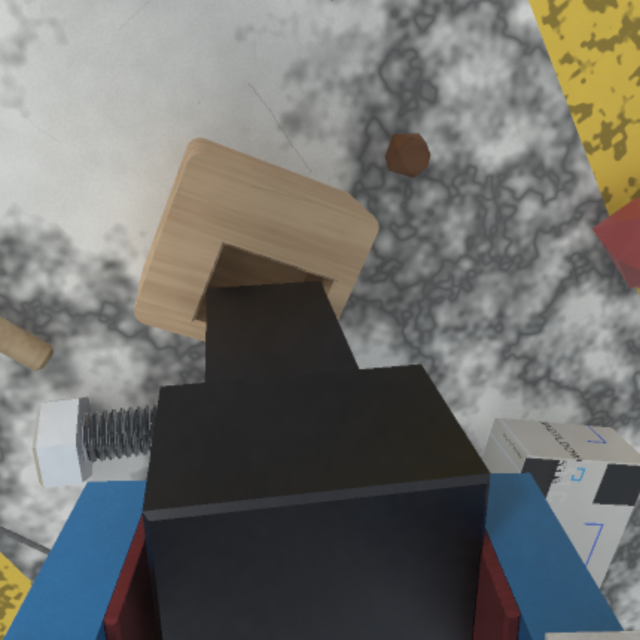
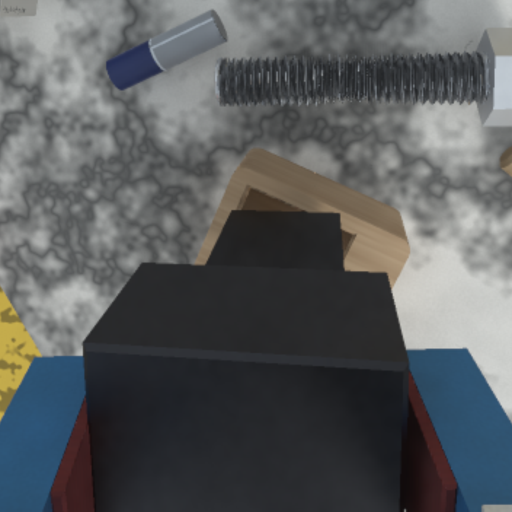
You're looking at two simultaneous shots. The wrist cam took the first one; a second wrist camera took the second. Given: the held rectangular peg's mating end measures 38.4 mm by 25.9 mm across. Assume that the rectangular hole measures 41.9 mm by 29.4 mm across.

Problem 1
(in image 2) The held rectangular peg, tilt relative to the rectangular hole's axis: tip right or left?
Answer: Left

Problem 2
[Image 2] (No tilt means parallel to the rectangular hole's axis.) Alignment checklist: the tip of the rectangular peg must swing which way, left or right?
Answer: right

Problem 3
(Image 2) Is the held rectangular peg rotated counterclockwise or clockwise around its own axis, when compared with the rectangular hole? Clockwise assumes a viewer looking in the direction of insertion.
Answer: Counterclockwise

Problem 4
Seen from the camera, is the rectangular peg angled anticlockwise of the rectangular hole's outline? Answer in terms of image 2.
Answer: Yes

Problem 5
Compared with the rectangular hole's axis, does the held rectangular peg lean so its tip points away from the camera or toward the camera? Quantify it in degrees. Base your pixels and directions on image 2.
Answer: Away, 1°

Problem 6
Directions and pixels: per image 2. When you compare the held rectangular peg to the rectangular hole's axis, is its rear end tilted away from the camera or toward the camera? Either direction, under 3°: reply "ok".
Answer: ok

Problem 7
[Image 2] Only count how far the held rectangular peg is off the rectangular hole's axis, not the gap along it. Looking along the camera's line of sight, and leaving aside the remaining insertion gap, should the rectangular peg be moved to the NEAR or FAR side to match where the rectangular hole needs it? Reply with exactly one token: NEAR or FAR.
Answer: FAR
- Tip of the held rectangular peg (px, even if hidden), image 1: (265, 317)
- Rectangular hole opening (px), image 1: (265, 301)
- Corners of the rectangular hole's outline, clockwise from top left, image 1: (224, 245), (334, 282), (303, 352), (194, 320)
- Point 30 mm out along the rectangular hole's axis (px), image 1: (276, 340)
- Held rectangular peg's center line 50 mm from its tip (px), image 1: (280, 399)
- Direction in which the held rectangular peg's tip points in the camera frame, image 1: [-0.13, -0.31, 0.94]
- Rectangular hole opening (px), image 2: (284, 245)
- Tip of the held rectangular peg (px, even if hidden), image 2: (285, 244)
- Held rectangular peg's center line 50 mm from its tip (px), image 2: (274, 311)
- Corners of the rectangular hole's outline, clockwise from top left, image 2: (248, 187), (353, 235), (320, 302), (219, 255)
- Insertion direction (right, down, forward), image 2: [0.17, -0.17, 0.97]
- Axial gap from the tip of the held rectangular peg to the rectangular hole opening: 7.0 mm
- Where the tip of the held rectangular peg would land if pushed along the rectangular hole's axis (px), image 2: (287, 237)
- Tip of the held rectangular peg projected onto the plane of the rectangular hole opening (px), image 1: (262, 309)

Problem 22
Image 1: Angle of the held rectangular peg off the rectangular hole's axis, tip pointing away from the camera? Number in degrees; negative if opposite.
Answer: 0
